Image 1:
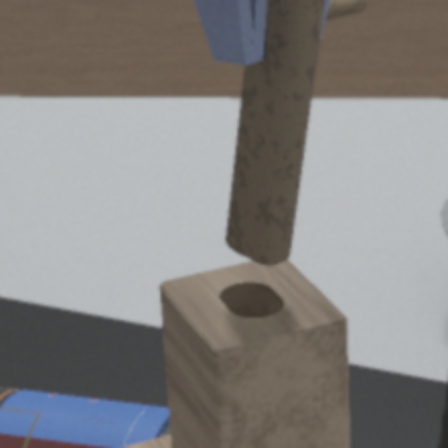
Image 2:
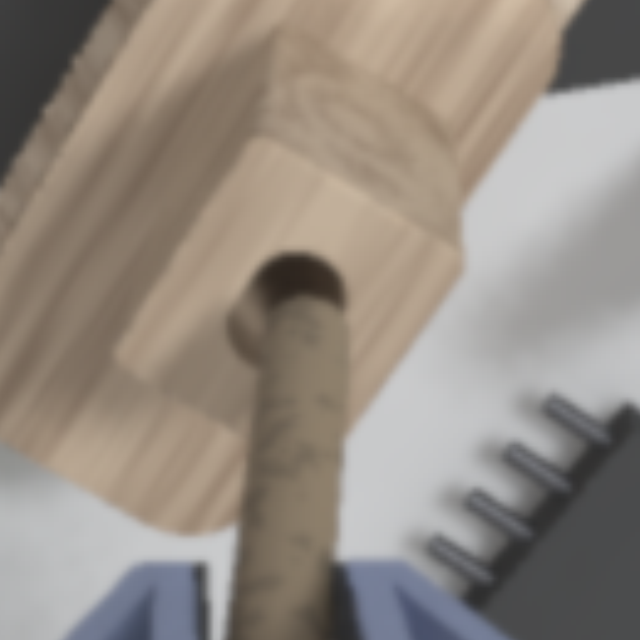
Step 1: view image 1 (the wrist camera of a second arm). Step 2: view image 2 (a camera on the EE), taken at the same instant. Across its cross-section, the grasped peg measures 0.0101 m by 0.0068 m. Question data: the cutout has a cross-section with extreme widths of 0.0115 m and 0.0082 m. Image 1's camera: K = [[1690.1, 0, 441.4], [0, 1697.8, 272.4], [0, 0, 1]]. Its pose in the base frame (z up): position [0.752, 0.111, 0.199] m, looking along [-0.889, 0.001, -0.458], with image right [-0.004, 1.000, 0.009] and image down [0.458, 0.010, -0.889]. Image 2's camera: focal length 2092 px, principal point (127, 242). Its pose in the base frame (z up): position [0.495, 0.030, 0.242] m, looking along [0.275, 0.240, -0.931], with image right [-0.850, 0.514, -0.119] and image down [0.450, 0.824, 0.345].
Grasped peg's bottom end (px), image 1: (257, 250)
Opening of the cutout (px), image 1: (251, 299)
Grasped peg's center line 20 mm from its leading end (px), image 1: (272, 130)
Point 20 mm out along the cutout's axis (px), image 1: (245, 174)
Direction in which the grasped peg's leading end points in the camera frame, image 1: [-0.16, 0.82, 0.55]
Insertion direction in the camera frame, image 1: [-0.01, 0.89, 0.46]
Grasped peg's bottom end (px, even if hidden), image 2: (307, 347)
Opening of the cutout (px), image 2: (286, 312)
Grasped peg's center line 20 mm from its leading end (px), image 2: (291, 504)
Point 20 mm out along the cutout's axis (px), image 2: (273, 415)
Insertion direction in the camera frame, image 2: [0.12, -0.35, 0.93]
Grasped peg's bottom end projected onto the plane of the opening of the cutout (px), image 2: (310, 312)
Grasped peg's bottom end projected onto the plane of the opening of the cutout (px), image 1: (259, 294)
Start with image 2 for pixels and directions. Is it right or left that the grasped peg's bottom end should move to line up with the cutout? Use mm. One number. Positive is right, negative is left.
-2.0
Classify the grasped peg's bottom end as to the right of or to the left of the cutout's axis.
Right
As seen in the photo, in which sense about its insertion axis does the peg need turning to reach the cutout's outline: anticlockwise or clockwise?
clockwise
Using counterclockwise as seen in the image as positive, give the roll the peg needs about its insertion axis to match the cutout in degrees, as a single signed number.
-31
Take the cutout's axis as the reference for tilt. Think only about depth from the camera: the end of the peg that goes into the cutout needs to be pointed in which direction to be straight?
Away from the camera
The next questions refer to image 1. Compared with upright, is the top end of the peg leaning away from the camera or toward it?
toward
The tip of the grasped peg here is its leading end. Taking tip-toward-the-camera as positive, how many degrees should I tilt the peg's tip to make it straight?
7 degrees
